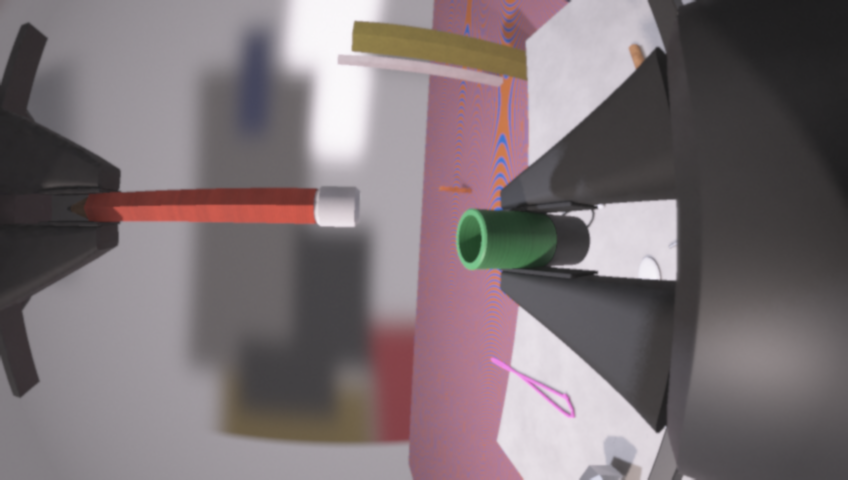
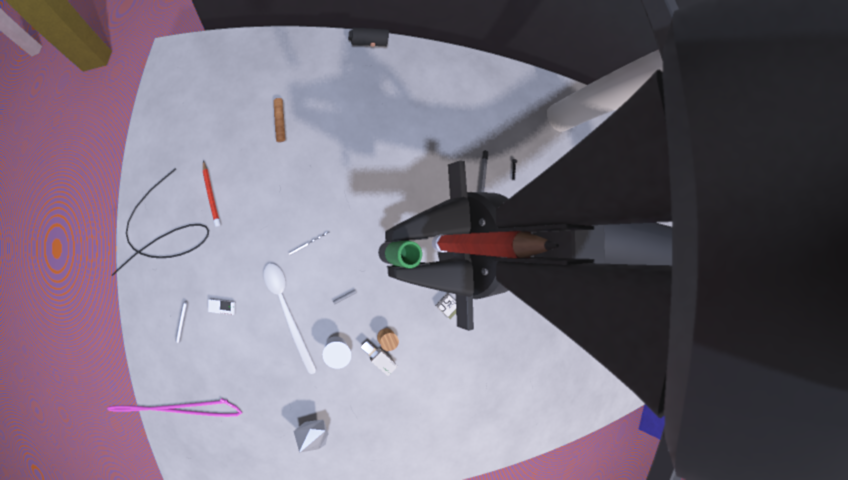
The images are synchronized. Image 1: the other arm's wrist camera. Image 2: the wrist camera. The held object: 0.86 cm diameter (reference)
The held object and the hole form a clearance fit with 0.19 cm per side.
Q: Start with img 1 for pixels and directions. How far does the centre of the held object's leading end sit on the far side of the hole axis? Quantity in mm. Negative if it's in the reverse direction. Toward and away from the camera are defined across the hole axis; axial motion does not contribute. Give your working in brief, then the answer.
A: Img 1: leading end at (360, 206), hole at (469, 239)
Img 2: leading end at (439, 243), hole at (410, 254)
Let g be the gap along the axis, d the offset away from img 1's camera, and s the offset downward in img 1
s ≈ -6.8 mm
In img 1 it looks 23.2 mm out along the axis: 0.88 g + 0.48 d + 0.02 s = 23.2
In img 2 it looks 14.1 mm out along the axis: 0.4 g - 0.91 d + 0.11 s = 14.1
Solving: g = 28.6 mm, d = -3.8 mm
Answer: -3.8
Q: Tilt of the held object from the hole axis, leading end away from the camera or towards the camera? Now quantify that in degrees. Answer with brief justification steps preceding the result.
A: If it were straight, the held object would be seen about 81° from end-on
It's seen about 92° from end-on
Its rear end leans 92 - 81 = 11° away from the camera, so its leading end points towards the camera
Answer: 11 degrees towards
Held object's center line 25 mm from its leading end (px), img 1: (250, 205)
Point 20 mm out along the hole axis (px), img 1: (393, 237)
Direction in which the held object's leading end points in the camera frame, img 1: [0.99, 0.02, 0.17]
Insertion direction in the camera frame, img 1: [0.94, 0.01, 0.35]
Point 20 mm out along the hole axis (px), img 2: (425, 255)
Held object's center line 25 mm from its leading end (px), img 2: (456, 243)
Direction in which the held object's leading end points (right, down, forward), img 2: [-0.25, 0.00, 0.97]
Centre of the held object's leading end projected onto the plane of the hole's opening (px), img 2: (416, 242)
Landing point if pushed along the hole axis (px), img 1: (477, 212)
